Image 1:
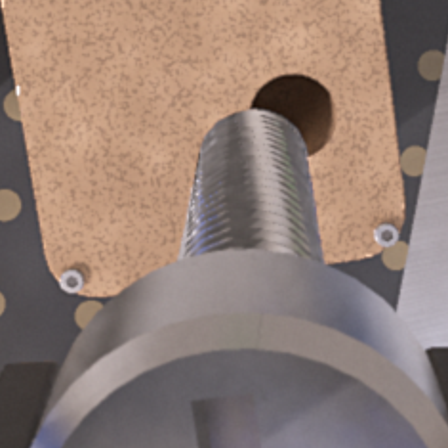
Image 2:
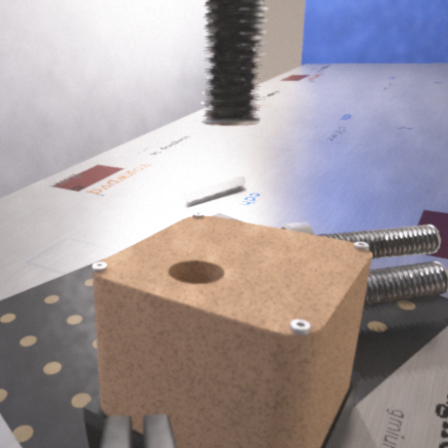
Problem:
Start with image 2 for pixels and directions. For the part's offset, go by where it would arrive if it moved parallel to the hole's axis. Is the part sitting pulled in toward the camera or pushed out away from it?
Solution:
Pushed out away from the camera, 5.9 mm.

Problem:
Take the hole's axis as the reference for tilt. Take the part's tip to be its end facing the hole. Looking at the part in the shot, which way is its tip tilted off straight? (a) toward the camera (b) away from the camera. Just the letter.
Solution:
a

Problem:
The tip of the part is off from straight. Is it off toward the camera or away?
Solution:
toward

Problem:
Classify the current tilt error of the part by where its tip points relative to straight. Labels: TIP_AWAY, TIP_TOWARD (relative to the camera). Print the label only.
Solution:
TIP_TOWARD

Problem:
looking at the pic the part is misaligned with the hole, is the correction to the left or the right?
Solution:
to the left

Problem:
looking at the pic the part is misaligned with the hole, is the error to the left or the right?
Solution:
to the right
